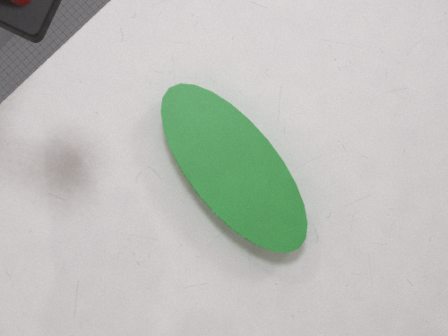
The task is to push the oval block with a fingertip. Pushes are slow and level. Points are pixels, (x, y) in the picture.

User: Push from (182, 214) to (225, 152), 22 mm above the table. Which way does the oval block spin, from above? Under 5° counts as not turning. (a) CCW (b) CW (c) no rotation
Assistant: b

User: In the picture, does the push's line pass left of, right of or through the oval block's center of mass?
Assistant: Left of it

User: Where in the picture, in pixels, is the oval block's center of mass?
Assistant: (232, 168)

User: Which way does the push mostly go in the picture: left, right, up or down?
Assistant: up
